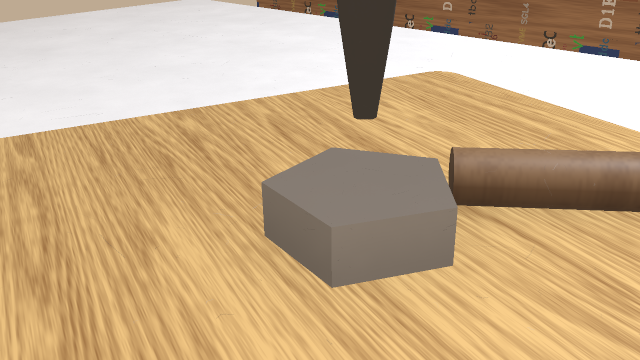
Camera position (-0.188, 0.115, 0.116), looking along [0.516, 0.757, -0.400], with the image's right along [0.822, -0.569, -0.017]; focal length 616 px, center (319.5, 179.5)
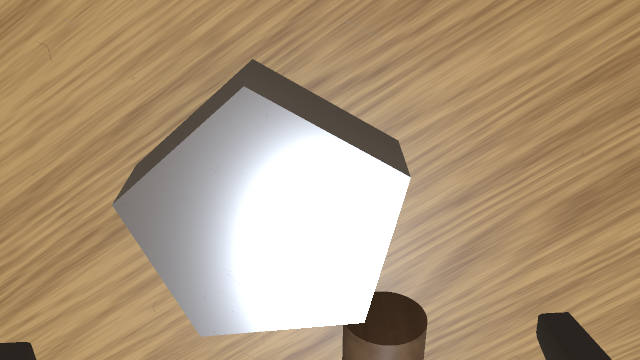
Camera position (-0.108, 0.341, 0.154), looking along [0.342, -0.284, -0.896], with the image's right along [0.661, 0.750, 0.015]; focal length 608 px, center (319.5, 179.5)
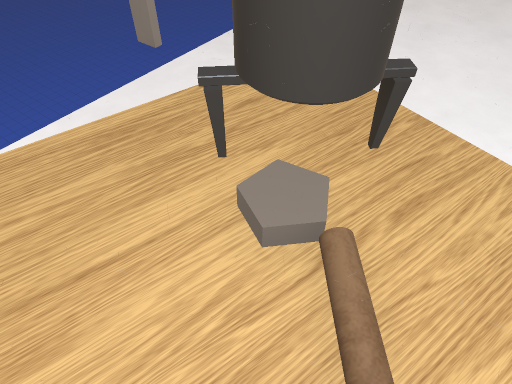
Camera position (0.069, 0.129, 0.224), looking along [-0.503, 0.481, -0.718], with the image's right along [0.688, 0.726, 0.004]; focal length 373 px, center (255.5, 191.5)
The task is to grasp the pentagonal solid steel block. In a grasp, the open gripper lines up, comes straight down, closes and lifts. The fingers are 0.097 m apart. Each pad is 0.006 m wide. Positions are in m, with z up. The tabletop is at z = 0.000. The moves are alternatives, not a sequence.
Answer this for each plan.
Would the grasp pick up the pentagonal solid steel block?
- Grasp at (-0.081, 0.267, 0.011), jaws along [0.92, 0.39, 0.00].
No
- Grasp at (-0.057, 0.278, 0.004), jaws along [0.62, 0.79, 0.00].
Yes
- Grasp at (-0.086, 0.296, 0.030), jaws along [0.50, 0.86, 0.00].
No
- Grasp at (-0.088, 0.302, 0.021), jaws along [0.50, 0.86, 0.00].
No
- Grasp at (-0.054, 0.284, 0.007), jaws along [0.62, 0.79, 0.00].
Yes
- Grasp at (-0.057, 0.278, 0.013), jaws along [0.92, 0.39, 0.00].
Yes
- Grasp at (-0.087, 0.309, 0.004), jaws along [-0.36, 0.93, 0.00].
No
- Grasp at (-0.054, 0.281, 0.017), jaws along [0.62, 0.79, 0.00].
Yes
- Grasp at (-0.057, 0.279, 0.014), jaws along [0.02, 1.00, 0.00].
Yes
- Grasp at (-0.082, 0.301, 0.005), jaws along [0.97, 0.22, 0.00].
No
